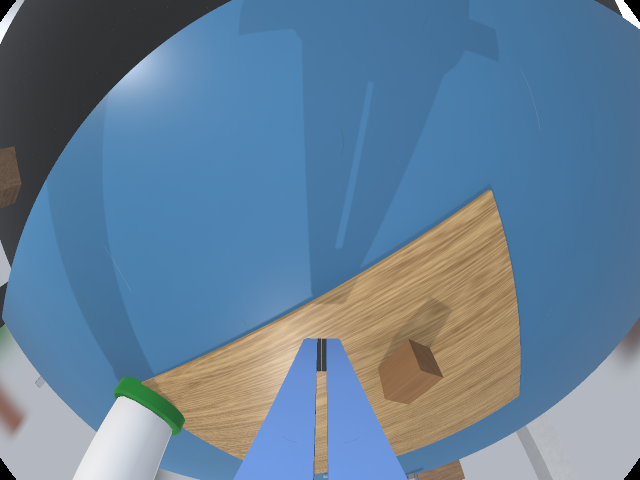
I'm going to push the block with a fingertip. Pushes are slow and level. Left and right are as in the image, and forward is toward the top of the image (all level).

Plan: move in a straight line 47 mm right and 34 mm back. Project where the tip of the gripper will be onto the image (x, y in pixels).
[396, 375]

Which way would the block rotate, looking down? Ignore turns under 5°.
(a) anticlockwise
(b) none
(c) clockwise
a

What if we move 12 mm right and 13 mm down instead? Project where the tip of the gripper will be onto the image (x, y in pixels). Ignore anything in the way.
[342, 324]

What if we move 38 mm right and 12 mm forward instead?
[396, 321]

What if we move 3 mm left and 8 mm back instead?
[317, 351]

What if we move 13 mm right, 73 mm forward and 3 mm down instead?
[355, 196]

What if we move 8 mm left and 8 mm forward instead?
[306, 330]
